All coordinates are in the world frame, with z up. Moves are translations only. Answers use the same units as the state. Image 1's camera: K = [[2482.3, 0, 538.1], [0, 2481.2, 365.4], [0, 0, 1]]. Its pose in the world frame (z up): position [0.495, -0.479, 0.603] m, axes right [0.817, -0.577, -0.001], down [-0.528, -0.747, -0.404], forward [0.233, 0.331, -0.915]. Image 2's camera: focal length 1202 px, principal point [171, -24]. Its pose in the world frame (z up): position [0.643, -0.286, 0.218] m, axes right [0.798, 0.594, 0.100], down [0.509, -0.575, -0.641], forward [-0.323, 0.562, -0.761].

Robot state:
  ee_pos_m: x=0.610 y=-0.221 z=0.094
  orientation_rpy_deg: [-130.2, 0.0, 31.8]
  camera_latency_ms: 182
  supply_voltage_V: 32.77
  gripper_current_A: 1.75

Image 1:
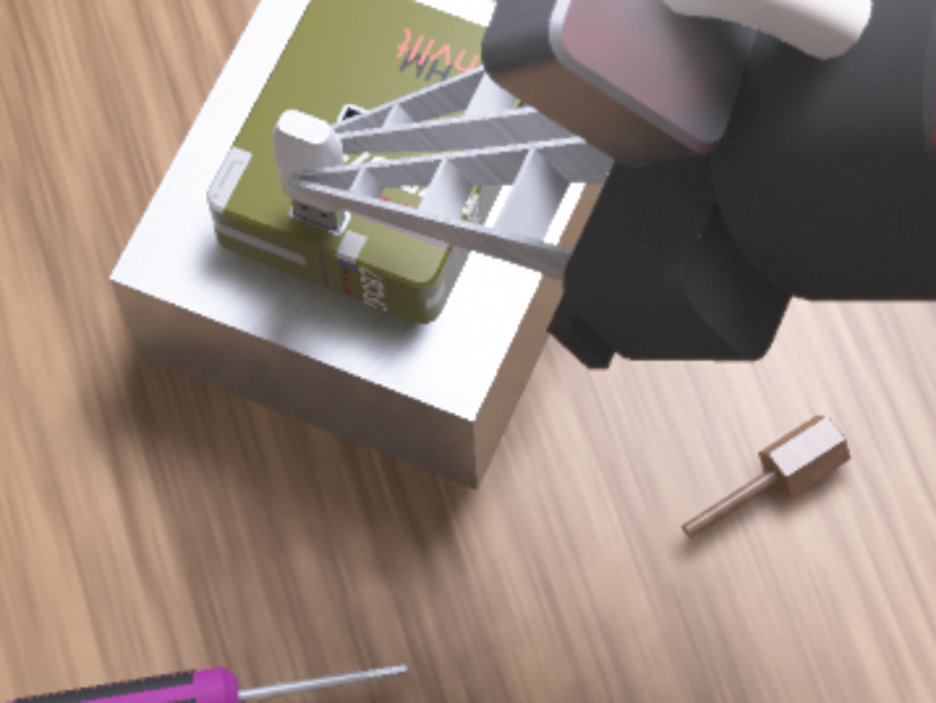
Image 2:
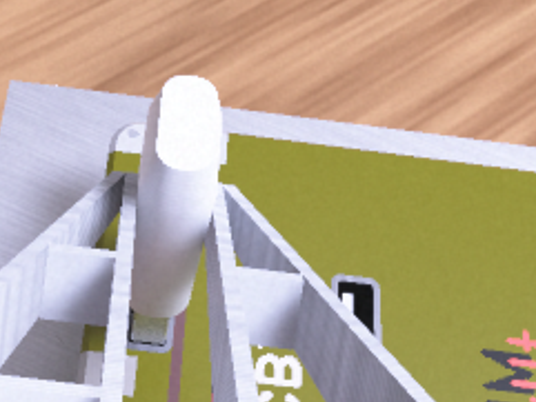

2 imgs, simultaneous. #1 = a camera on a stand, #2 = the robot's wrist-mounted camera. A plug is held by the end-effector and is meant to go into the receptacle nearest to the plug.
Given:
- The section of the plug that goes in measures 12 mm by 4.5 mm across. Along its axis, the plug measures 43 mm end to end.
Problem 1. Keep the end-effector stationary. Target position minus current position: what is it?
x=0.000 y=0.000 z=0.000
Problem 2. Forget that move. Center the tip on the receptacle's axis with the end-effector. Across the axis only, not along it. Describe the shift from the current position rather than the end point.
x=0.000 y=0.000 z=0.000
